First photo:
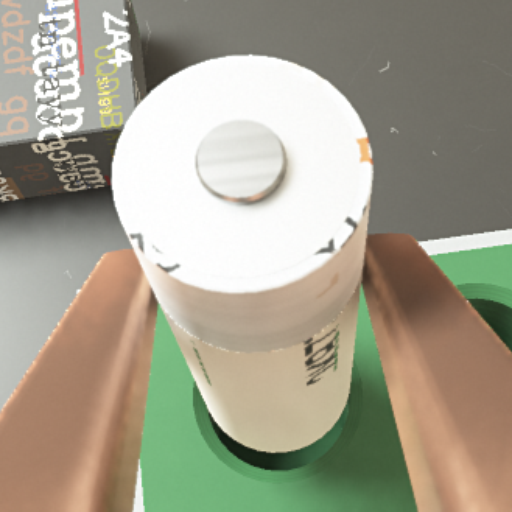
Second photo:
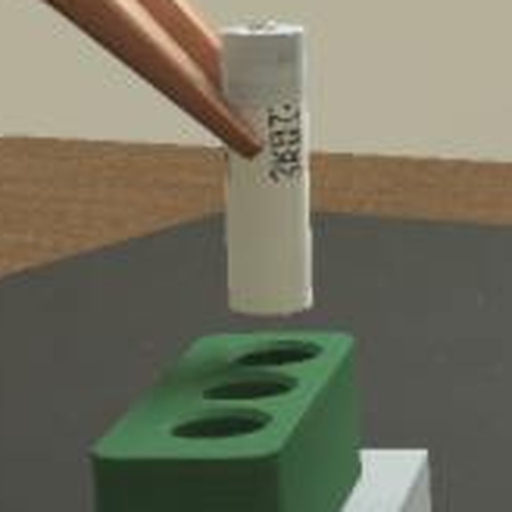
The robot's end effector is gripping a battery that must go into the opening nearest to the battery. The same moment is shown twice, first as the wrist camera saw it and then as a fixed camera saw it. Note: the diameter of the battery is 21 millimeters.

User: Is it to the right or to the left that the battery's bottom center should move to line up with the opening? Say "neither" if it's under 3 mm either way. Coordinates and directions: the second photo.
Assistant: neither
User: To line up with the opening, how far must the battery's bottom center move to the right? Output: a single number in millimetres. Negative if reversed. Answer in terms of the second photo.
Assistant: -0.1
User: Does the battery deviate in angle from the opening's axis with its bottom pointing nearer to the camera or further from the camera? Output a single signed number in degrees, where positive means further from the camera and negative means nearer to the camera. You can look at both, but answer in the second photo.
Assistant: -1
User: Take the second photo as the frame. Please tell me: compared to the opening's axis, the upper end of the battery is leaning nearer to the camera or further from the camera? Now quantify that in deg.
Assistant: further, 1 degree
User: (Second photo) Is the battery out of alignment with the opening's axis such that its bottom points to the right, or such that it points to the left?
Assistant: left
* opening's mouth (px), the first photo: (277, 393)
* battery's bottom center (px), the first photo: (276, 376)
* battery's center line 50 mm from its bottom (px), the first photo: (255, 252)
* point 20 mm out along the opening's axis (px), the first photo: (274, 364)
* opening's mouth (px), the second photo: (273, 352)
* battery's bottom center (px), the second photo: (270, 306)
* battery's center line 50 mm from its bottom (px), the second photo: (264, 109)
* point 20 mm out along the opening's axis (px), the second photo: (268, 276)
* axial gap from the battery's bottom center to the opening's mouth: 12.2 mm
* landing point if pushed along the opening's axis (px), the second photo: (273, 352)
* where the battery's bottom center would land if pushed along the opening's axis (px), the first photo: (277, 393)
